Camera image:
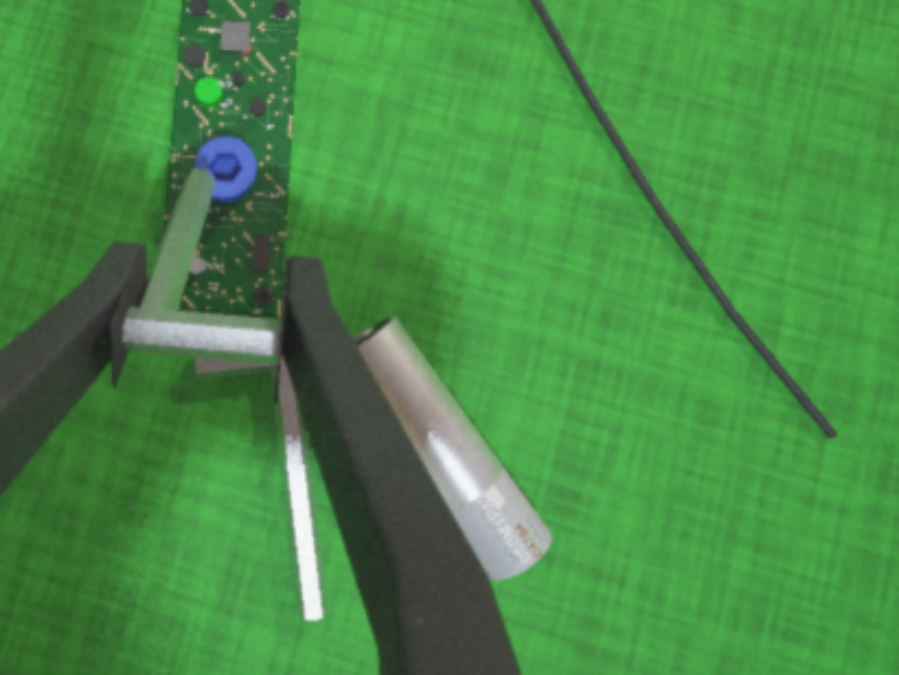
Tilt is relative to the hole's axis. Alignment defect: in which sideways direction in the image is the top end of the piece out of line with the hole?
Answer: Left
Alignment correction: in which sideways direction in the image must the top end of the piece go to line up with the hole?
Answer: Right
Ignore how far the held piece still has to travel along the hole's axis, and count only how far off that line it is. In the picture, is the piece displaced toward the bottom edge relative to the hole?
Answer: Yes
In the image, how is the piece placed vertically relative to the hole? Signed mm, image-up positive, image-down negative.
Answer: -6 mm
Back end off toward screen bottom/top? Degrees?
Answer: Toward screen bottom, 32°
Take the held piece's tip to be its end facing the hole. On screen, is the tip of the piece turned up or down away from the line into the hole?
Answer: up
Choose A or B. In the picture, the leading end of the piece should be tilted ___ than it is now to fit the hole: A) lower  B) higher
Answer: A
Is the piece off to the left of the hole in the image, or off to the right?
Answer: It's off to the left.
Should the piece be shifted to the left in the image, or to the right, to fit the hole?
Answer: It should be shifted to the right.
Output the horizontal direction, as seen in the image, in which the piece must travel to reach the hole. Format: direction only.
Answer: right
